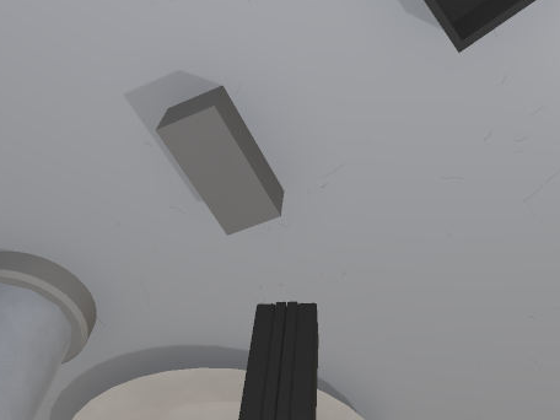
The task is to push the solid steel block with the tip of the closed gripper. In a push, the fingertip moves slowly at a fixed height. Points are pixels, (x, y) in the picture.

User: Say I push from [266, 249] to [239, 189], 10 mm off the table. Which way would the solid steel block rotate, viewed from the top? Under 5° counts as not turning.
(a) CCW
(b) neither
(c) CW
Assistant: b

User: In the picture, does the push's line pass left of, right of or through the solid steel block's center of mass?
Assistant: Through it

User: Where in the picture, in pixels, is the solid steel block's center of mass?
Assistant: [225, 163]

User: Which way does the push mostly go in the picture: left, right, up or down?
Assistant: up
